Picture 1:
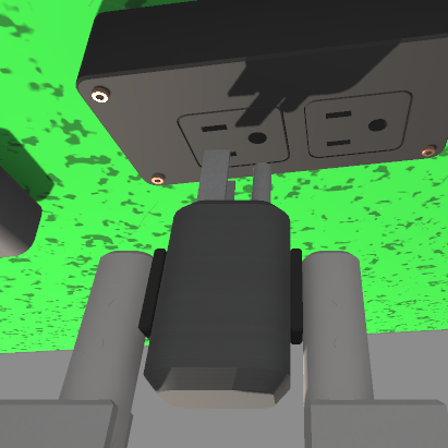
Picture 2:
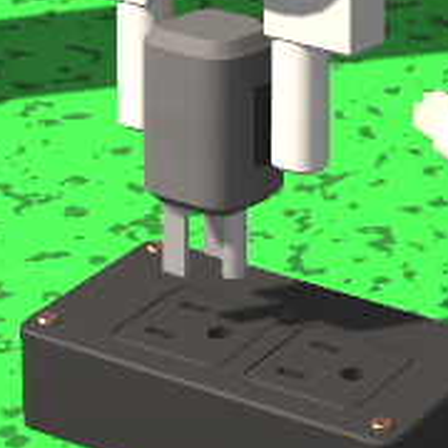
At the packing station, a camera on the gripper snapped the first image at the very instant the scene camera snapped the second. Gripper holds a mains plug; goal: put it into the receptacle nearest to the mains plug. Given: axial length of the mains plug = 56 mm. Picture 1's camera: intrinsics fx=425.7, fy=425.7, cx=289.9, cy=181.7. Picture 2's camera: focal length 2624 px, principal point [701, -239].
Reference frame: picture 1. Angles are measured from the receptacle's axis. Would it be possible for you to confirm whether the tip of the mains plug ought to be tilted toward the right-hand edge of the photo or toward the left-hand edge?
It ought to be tilted toward the left-hand edge.
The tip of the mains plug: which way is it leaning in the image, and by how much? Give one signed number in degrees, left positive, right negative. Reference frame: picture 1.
-4°
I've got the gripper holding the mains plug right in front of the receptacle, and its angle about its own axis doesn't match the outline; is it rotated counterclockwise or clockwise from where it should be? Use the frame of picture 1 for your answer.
It's rotated 6° clockwise from where it should be.
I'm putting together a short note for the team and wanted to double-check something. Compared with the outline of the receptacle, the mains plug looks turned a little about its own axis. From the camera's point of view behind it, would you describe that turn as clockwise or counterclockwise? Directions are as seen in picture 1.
Clockwise
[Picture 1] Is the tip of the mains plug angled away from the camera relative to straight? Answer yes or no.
yes
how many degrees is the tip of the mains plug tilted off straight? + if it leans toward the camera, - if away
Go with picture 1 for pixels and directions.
-4°
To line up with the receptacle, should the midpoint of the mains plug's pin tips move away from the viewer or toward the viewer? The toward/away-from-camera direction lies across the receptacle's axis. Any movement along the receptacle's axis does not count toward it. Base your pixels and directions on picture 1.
away
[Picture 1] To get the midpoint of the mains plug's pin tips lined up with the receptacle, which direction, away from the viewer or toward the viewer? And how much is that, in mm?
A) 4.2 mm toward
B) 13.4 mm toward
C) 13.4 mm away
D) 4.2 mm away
D
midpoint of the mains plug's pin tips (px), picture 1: [240, 166]
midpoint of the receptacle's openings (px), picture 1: [237, 140]
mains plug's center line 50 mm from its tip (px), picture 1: [222, 367]
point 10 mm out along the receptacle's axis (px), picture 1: [236, 169]
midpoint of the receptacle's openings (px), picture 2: [196, 325]
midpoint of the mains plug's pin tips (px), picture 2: [213, 271]
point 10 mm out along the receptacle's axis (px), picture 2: [196, 284]
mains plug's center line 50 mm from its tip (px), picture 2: [214, 50]
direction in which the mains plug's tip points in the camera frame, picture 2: [-0.04, 0.98, 0.19]
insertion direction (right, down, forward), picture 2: [-0.04, 0.96, 0.29]
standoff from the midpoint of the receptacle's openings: 12.0 mm
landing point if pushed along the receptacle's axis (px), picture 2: [214, 320]
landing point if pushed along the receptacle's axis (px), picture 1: [240, 131]
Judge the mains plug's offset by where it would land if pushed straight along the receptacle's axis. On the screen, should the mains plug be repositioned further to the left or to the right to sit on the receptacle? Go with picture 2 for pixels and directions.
It should be repositioned further to the left.
